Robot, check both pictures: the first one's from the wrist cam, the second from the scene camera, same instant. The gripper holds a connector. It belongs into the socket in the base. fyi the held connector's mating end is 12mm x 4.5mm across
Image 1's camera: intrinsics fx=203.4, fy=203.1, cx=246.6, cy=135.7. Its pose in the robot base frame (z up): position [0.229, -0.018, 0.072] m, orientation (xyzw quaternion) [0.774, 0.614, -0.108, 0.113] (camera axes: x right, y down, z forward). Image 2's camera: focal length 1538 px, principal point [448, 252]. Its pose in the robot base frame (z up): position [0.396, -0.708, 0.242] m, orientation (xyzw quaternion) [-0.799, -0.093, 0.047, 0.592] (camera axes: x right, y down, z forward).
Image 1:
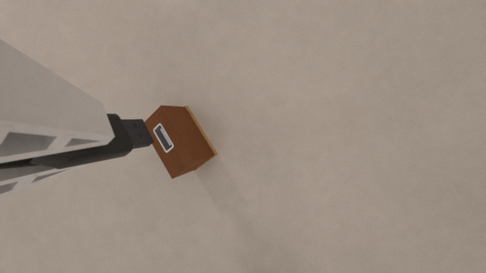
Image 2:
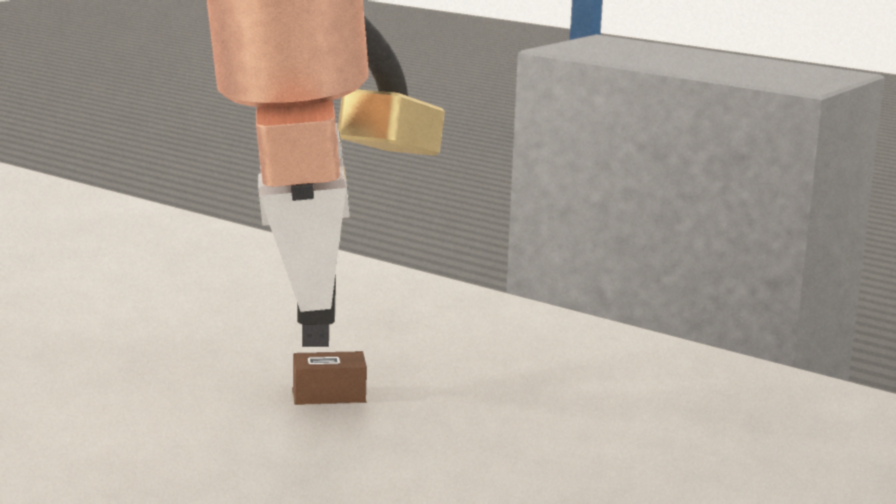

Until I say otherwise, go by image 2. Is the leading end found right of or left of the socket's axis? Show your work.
Leading end at [315, 345], socket at [323, 360]
Gap along the axis ≈ 7.8 mm
Pushed straight in, it lands at [315, 360]
Its miss has a component of 8.6 px left
Scale that way ≈ 2.24 px/mm
Offset = 8.6 / 2.24 = 3.8 mm
Answer: left

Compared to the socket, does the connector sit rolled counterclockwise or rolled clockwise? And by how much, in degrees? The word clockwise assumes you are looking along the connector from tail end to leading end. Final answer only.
clockwise, 3°
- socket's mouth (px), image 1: [163, 137]
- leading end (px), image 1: [145, 132]
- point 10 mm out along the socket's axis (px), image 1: [146, 140]
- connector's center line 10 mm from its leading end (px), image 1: [125, 134]
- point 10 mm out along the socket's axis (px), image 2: [324, 340]
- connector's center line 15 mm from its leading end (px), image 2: [316, 314]
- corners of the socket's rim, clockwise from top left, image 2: [309, 358], [336, 357], [337, 362], [310, 363]
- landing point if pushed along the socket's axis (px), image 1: [159, 131]
